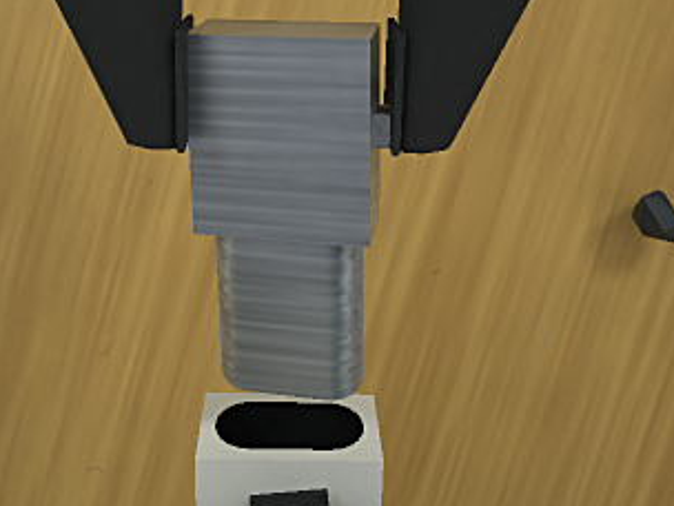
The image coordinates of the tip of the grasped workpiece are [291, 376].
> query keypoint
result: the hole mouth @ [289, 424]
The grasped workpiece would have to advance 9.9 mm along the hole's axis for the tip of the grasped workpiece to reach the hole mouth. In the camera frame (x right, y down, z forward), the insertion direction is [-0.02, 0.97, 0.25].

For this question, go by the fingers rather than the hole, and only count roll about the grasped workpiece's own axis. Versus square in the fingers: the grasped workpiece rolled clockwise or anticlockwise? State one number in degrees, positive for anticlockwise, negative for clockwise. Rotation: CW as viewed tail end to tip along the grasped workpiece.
-12
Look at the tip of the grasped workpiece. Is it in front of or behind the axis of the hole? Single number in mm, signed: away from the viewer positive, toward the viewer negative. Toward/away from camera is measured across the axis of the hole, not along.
-2.3
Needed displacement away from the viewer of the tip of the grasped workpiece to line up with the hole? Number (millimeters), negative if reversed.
2.3
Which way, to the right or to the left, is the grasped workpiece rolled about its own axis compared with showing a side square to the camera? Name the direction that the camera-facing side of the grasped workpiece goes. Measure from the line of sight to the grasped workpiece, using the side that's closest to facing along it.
left
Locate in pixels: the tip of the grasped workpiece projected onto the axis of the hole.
[290, 367]
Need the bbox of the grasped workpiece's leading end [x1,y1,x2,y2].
[225, 355, 359, 400]
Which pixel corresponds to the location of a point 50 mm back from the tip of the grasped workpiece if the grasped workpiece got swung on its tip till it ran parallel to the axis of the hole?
[297, 44]
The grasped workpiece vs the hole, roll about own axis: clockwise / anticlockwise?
clockwise
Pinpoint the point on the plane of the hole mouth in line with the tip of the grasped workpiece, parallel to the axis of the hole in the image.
[290, 435]
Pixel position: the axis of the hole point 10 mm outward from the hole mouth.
[290, 367]
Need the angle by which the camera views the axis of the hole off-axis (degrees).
53°
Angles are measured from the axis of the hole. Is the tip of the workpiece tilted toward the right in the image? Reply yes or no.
yes
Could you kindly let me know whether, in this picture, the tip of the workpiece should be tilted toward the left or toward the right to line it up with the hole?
The tip should be tilted toward the left.
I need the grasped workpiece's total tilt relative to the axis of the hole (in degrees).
2°
